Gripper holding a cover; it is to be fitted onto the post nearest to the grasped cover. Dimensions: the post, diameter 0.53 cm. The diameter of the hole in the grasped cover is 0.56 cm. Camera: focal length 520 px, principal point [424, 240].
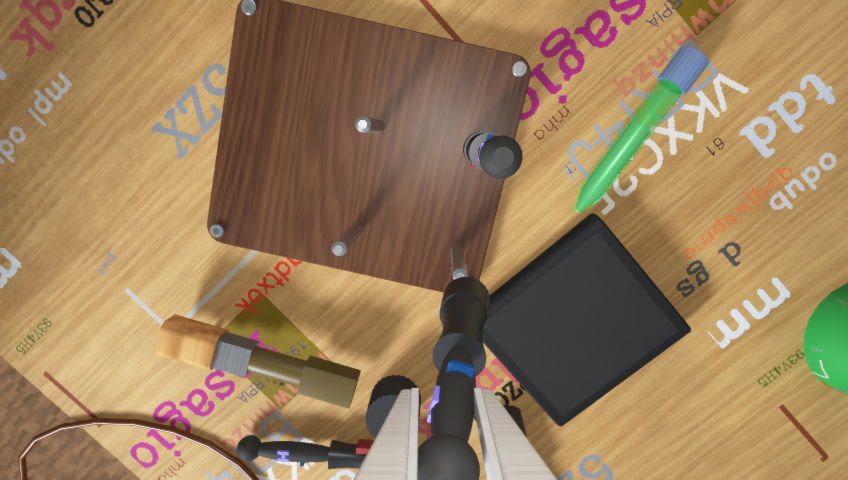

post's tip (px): [460, 276]
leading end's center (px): [466, 298]
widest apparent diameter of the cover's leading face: 47 px
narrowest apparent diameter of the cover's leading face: 43 px
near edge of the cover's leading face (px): [463, 276]
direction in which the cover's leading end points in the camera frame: [0.12, -0.28, 0.95]
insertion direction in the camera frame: [0.03, -0.20, 0.98]
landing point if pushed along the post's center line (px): [463, 281]
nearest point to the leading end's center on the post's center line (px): [462, 292]
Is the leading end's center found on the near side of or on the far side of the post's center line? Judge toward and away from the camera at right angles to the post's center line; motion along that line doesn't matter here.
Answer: far side
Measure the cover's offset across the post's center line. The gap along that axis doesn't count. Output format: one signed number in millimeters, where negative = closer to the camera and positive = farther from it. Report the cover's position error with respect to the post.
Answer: 2.0
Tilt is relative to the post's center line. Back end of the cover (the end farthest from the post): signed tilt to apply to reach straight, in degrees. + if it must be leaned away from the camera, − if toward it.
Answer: -4°
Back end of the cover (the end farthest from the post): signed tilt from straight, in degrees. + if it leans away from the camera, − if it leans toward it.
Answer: 4°
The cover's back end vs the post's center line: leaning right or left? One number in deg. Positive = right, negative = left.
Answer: -6
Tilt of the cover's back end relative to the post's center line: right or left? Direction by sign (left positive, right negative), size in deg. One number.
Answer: +6
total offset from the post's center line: 2.2 mm
